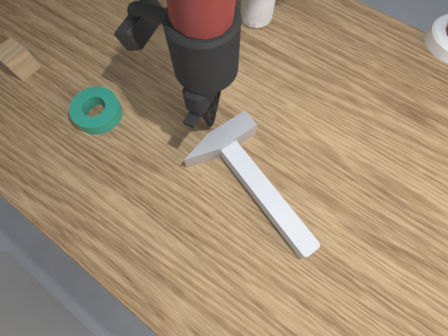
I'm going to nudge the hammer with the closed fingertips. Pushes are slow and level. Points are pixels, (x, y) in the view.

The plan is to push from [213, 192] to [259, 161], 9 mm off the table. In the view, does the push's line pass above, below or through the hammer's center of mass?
Below it

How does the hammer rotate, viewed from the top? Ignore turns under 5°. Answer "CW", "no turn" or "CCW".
CCW
